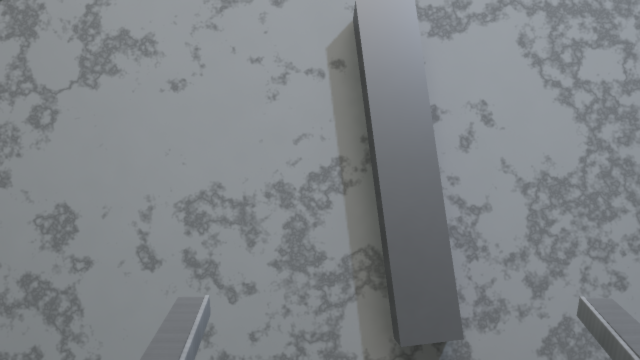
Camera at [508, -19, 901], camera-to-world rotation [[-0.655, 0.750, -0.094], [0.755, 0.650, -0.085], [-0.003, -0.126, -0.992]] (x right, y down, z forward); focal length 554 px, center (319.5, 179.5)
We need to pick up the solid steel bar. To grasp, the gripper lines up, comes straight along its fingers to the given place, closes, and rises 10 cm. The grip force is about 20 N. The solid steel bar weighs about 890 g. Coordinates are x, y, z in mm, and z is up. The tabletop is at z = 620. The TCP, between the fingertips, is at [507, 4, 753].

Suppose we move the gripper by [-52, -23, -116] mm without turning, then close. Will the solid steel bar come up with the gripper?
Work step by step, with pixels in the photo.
Open fingertips: [294, 166] and [494, 166]
Their height above the table: 17 mm
Way in: clear.
The fingers overlap it by 9 mm from their tips.
Width at the pads: 29 mm
Once gripped, the pads press on it about 5° from head-on.
Weight: about 890 g
Center of mass: [403, 166]
The pads can hold that.
Answer: Yes.

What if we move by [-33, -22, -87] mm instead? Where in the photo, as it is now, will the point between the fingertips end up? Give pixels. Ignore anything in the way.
[377, 192]

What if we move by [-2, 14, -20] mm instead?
[427, 325]

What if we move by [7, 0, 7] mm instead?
[380, 328]
